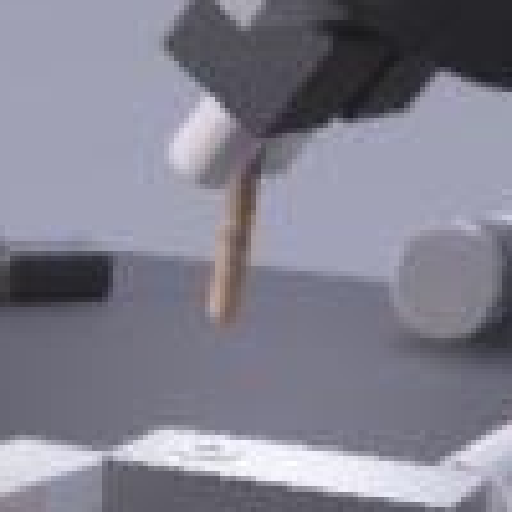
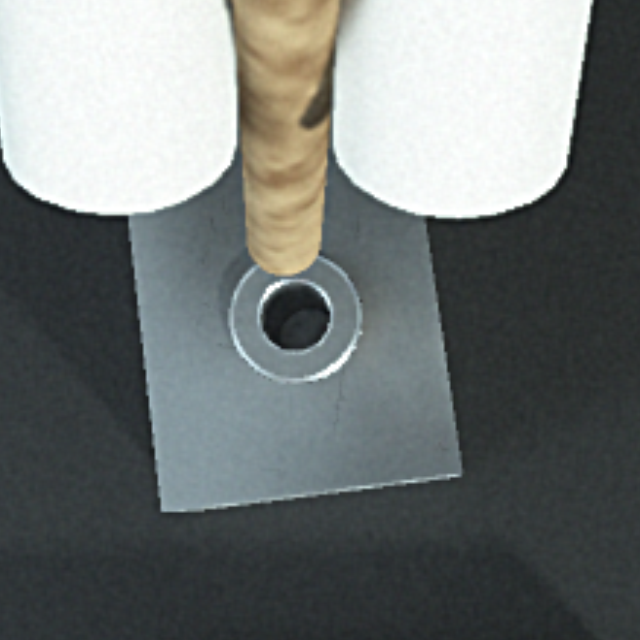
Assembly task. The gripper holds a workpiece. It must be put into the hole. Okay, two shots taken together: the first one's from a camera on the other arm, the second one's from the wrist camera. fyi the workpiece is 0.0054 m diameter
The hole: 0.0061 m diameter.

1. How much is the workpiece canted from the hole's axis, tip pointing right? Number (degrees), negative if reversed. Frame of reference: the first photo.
-5.6

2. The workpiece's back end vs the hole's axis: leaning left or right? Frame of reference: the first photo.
right

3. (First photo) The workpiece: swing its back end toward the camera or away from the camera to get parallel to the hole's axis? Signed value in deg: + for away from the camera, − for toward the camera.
8.7

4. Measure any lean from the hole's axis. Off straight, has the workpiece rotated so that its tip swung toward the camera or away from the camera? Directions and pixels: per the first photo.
Away from the camera

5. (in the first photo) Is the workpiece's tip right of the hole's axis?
yes

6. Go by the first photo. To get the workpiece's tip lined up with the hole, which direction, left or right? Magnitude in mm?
left, 1.7 mm

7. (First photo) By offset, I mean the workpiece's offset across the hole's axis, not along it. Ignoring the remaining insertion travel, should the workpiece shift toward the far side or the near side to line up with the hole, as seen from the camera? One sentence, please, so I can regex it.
It should shift toward the far side.
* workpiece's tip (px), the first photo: [223, 318]
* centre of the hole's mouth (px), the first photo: [207, 447]
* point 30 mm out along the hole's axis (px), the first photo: [215, 286]
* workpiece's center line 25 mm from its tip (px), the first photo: [243, 185]
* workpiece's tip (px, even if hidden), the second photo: [283, 243]
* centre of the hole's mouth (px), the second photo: [295, 316]
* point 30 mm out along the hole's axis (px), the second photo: [264, 267]
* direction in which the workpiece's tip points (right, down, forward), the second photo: [0.00, 0.33, 0.94]
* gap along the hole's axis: 24.5 mm
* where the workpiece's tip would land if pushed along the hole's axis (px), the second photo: [305, 287]
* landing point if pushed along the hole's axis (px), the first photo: [217, 450]
